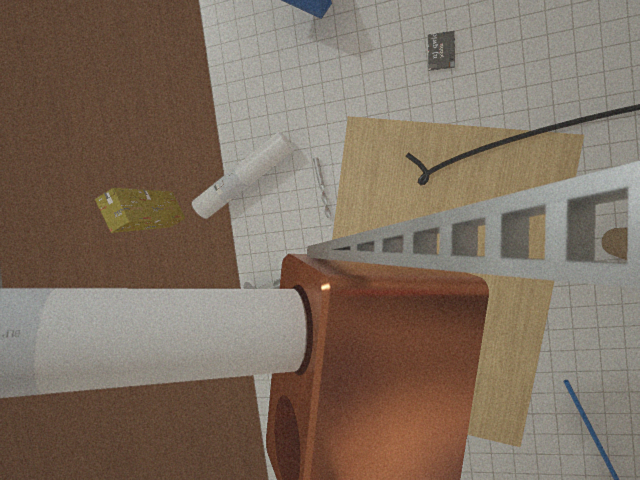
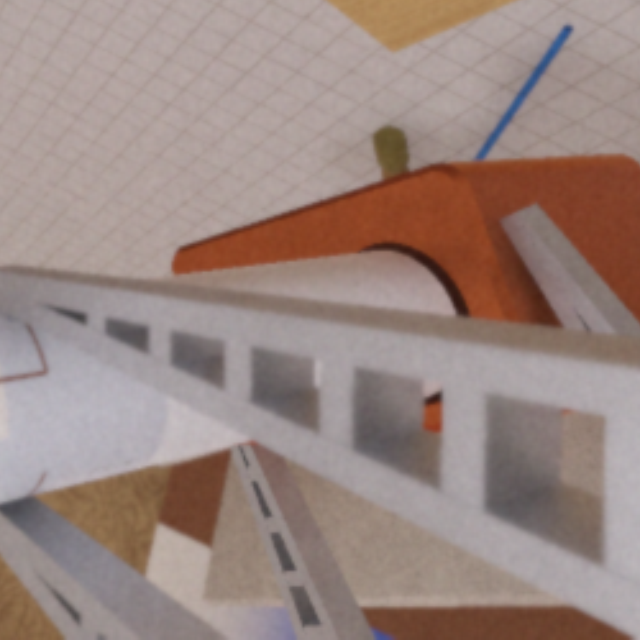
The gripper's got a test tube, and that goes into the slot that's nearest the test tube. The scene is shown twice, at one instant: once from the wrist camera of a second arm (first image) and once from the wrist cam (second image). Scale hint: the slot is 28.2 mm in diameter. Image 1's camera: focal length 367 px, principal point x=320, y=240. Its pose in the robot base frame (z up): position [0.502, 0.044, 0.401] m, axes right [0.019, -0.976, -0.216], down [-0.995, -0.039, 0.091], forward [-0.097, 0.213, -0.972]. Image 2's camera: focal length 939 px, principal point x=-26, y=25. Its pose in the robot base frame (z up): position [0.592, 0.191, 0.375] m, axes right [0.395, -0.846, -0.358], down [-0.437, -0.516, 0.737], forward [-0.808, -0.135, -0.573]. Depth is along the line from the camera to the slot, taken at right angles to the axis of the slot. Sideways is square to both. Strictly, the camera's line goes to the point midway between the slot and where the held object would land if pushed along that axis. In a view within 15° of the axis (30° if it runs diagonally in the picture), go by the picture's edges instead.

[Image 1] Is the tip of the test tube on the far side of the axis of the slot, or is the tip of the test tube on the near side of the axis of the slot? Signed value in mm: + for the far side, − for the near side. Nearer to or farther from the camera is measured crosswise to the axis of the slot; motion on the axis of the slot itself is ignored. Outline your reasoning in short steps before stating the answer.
Image 1: tip at x=294, y=328, slot at x=297, y=328
Image 2: tip at x=396, y=322, slot at x=399, y=322
Let g be the gap along the axis, d the offset away from image 1's camera, and s the offset downward in image 1
s ≈ 0.0 mm
In image 1 it looks 0.7 mm out along the axis: 0.95 g + 0.33 d = 0.7
In image 2 it looks 0.0 mm across the axis (down is positive): -0.93 d + 0.36 s = 0.0
Solving: g = 0.7 mm, d = 0.0 mm
Answer: 0.0
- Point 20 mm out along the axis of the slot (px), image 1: x=233, y=331
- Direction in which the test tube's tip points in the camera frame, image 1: [0.92, 0.05, 0.38]
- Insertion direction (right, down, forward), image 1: [0.92, 0.05, 0.38]
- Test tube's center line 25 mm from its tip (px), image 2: x=299, y=340
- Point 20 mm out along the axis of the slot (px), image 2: x=323, y=336
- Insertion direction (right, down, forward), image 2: [0.87, 0.04, 0.49]
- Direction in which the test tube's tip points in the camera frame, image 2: [0.87, 0.04, 0.49]
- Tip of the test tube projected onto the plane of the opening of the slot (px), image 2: x=399, y=322
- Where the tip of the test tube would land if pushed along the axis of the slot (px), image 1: x=297, y=328
